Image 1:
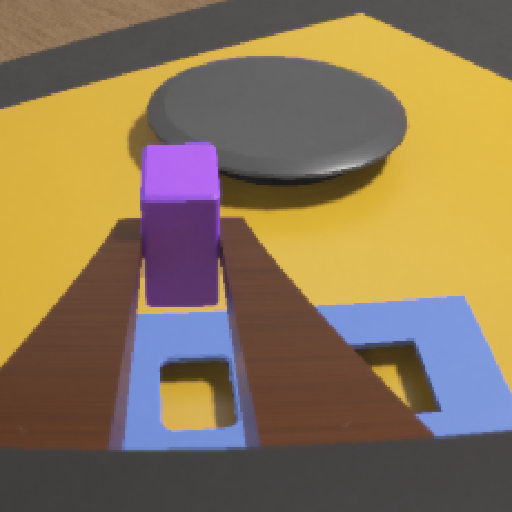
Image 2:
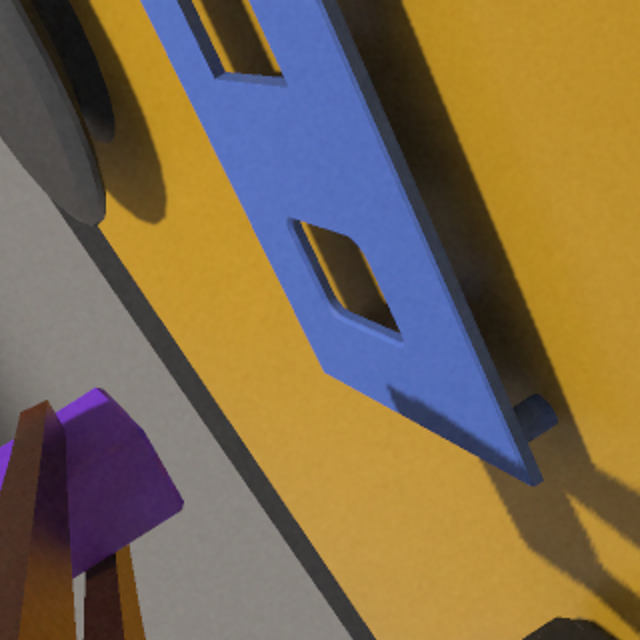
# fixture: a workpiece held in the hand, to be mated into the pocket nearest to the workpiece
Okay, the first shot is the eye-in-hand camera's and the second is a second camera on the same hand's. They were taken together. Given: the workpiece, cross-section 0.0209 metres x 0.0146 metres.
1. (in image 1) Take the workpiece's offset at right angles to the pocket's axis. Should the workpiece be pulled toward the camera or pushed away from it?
pushed
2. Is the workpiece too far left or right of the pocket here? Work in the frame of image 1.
left
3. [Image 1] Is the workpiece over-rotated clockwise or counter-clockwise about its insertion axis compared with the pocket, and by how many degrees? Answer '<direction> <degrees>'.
clockwise 2.4
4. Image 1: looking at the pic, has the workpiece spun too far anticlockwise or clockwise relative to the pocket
clockwise
